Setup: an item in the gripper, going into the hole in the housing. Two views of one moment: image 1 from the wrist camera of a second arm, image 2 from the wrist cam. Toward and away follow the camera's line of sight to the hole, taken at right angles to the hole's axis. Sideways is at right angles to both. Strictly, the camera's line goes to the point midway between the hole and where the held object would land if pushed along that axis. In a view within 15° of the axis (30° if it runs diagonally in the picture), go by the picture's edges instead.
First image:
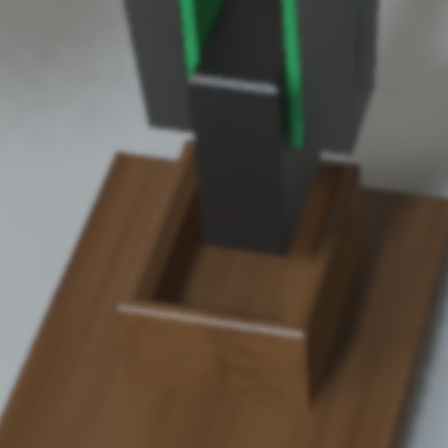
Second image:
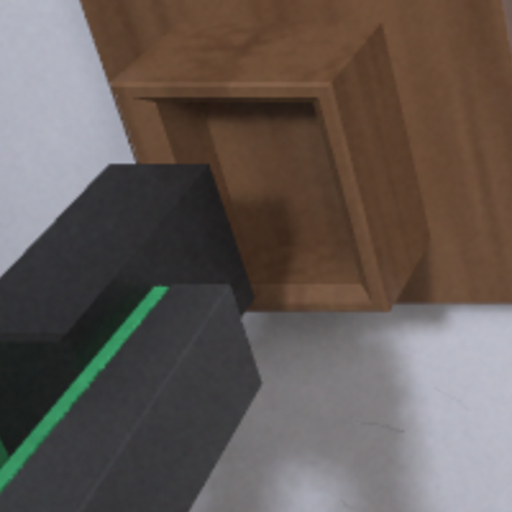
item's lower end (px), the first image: [263, 205]
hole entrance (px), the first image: [242, 232]
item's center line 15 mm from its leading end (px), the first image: [258, 116]
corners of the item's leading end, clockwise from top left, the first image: [244, 155], [316, 165], [284, 257], [208, 246]
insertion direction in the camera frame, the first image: [-0.01, 0.66, 0.75]
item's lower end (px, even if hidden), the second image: [186, 230]
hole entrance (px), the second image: [255, 205]
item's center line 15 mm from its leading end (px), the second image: [113, 320]
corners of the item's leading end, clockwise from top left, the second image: [118, 164], [208, 164], [251, 291], [166, 291]
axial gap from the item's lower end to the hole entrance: 7.5 mm
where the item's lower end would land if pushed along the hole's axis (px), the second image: [219, 192]
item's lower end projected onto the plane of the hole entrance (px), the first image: [267, 245]
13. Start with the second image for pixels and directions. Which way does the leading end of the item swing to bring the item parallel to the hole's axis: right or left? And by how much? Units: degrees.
1° right
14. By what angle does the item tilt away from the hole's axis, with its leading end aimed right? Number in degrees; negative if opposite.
-1
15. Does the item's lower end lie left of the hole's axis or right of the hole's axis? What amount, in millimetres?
4.0 mm left
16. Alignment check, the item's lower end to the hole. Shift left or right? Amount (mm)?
4.0 mm right
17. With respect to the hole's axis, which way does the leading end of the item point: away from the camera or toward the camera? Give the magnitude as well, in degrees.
1° toward
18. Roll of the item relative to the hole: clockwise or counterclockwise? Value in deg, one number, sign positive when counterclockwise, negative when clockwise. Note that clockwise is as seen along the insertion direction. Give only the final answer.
0
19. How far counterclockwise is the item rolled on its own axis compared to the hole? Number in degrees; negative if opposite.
0
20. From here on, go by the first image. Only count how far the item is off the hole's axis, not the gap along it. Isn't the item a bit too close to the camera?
Yes
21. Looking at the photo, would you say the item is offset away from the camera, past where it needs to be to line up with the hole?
No
